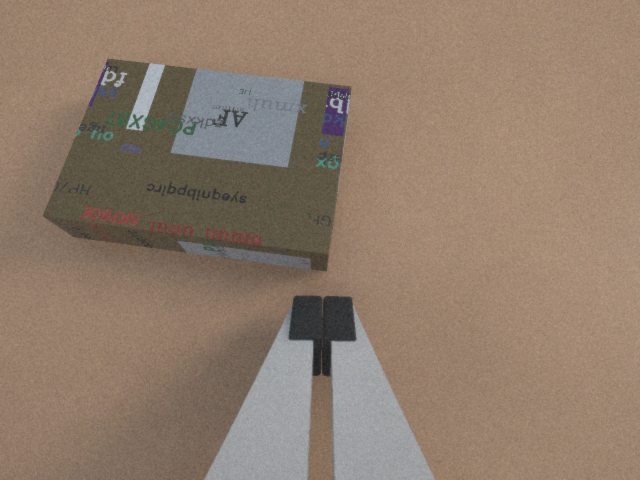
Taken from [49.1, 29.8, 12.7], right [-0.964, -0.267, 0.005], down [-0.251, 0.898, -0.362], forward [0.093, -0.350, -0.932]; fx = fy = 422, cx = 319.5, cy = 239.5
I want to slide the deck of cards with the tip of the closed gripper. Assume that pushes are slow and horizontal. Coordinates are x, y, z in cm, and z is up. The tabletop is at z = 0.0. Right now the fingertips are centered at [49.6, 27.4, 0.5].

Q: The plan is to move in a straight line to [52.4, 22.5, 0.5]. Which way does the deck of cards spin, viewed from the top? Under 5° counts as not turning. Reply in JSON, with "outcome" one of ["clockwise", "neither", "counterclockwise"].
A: {"outcome": "counterclockwise"}
